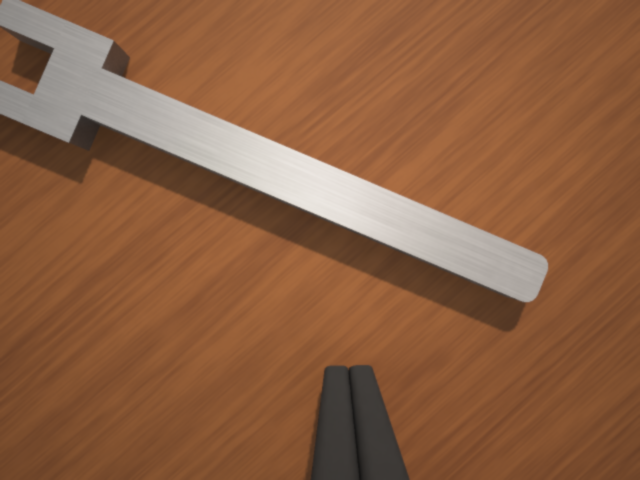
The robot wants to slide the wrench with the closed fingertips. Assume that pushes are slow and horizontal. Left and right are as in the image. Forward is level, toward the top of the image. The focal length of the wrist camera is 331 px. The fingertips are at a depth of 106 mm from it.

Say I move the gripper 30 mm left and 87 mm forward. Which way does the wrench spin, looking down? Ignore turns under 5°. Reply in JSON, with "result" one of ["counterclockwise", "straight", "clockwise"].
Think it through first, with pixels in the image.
The push goes from [347, 379] to [253, 110].
In the image, it goes mostly up.
The center of mass is at [242, 157].
The push's line passes right of the center of mass.
Pushing up, right of the center of mass, turns it counterclockwise.
Answer: {"result": "counterclockwise"}
